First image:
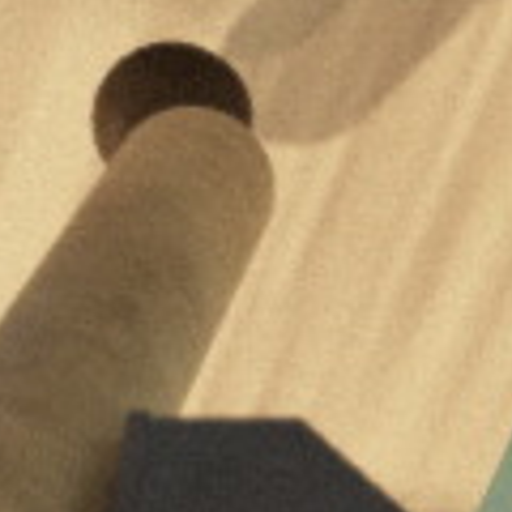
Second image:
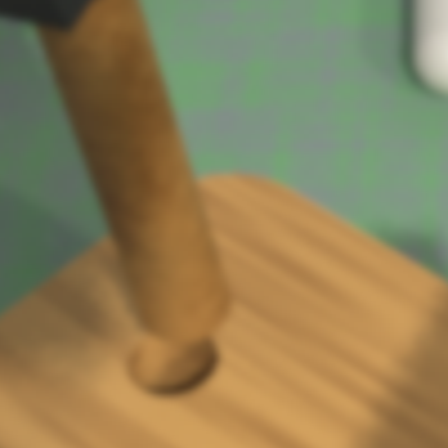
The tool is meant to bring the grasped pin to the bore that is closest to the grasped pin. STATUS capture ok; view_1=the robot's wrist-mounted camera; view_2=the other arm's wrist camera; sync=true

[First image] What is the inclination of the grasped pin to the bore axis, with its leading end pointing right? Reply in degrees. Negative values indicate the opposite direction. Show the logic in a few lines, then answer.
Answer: Leading end at [196, 183]
50 mm back along its center line: [51, 434]
If it were straight, that would be at [164, 439]
The difference has a component of 113.1 px left
At about 21.52 px/mm, that's 113.1 / 21.52 = 5.3 mm
Its tail end leans asin(5.3 / 50) = 6° that way, so its leading end points right
So: 6
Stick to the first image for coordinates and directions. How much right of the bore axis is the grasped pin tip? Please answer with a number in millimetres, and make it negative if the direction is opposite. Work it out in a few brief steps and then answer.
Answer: Leading end at [196, 183], bore at [172, 121]
Gap along the axis ≈ 6.8 mm
Pushed straight in, it lands at [199, 157]
Its miss has a component of 26.5 px right
Scale that way ≈ 15.91 px/mm
Offset = 26.5 / 15.91 = 1.7 mm
So: 1.7
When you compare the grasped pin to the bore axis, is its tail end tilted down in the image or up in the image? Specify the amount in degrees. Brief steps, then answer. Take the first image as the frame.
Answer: Leading end at [196, 183]
50 mm back along its center line: [51, 434]
If it were straight, that would be at [164, 439]
The difference has a component of 3.8 px up in the image
At about 20.41 px/mm, that's 3.8 / 20.41 = 0.2 mm
Its tail end leans asin(0.2 / 50) = 0° that way
So: 0 degrees
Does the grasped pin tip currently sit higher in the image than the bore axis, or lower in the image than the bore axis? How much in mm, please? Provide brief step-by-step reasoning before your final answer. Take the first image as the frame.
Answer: Leading end at [196, 183], bore at [172, 121]
Gap along the axis ≈ 6.8 mm
Pushed straight in, it lands at [199, 157]
Its miss has a component of 36.3 px down in the image
Scale that way ≈ 15.57 px/mm
Offset = 36.3 / 15.57 = 2.3 mm
So: lower, 2.3 mm
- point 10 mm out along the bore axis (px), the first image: [166, 158]
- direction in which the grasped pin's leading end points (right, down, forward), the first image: [0.08, -0.31, 0.95]
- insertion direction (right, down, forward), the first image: [-0.03, -0.32, 0.95]
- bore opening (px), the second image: [173, 361]
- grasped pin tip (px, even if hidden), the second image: [188, 313]
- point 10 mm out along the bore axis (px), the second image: [158, 300]
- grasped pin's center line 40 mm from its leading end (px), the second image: [103, 61]
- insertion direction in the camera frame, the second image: [0.04, 0.69, 0.72]
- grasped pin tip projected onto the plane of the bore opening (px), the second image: [198, 354]
